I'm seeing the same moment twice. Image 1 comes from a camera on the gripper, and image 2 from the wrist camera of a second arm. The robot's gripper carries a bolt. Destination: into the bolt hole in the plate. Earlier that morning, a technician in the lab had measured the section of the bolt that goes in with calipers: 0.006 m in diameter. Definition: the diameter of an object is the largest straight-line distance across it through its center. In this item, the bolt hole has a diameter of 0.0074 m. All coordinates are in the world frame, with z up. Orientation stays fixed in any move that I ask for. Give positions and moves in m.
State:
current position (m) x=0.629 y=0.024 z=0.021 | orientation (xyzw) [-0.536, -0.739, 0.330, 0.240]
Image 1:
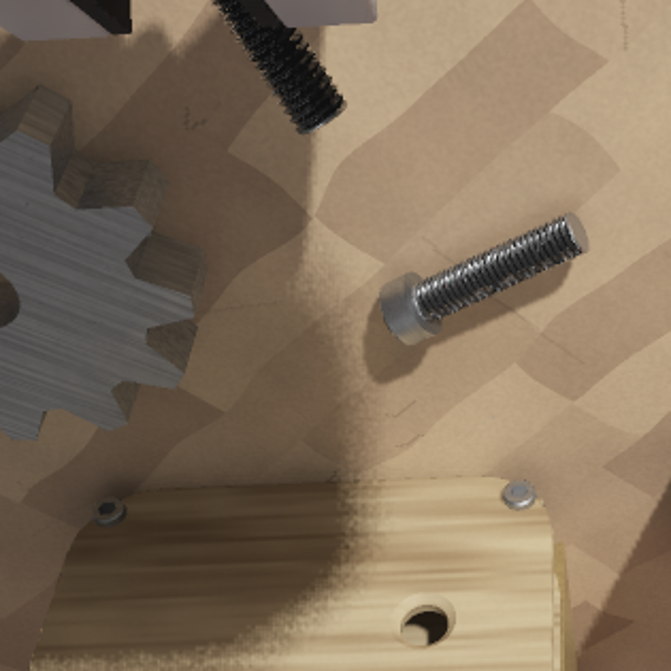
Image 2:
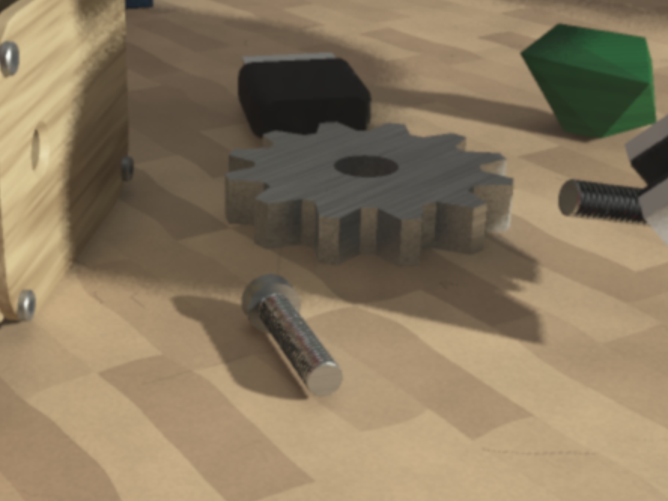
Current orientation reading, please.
[-0.536, -0.739, 0.330, 0.240]
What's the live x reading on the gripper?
0.629 m
